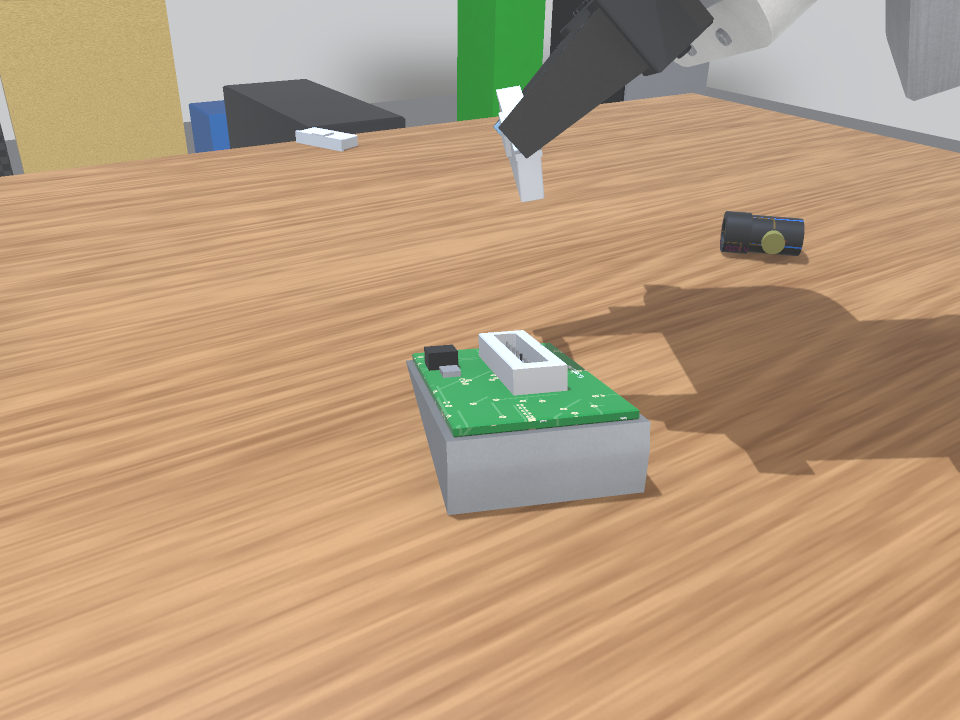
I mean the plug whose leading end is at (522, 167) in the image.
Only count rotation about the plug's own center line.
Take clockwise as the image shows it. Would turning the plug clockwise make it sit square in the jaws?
Yes
